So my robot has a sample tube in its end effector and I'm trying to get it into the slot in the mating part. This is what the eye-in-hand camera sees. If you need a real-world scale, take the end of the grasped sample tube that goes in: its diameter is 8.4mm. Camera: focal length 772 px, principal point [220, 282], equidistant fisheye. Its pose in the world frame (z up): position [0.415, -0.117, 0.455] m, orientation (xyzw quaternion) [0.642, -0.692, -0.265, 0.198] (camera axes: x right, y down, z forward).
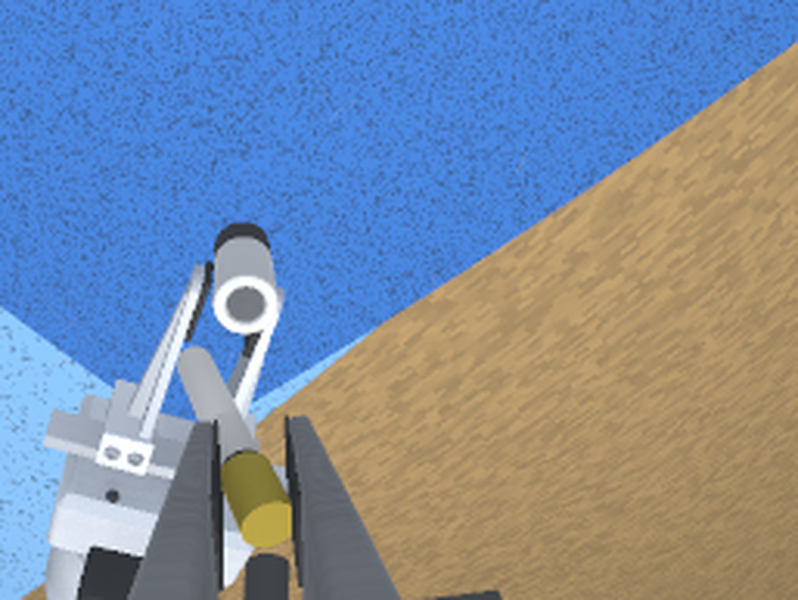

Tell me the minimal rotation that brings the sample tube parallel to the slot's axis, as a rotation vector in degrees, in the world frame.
[-14, 0, 3]
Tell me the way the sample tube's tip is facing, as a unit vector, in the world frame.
[-0.22, 0.33, -0.92]
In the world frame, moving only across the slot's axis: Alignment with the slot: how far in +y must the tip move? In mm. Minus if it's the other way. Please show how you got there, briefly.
Move right ≈ 12.8 mm, along [-0.10, -0.99, -0.07]
Move away from the camera ≈ -1.6 mm, along [-0.97, 0.08, 0.24]
y: 12.8 × -0.99 + -1.6 × 0.08 = -12.8 mm
=> -12.8
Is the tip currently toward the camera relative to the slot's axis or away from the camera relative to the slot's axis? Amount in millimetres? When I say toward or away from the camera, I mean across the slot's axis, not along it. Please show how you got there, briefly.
Tip at [193, 361], slot at [246, 305]
Gap along the axis ≈ 25.7 mm
Pushed straight in, it lands at [196, 310]
Its miss has a component of 5.5 px away from the camera
Scale that way ≈ 3.47 px/mm
Offset = 5.5 / 3.47 = 1.6 mm
=> away, 1.6 mm
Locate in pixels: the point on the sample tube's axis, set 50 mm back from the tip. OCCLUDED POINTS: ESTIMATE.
[255, 495]
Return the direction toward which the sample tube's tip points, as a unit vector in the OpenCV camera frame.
[-0.25, -0.39, 0.89]
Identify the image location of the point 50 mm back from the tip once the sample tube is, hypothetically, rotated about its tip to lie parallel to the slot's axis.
[184, 504]
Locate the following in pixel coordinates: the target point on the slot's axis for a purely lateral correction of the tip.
[249, 355]
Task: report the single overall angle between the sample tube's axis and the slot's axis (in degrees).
14°
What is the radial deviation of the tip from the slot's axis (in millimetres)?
12.9 mm
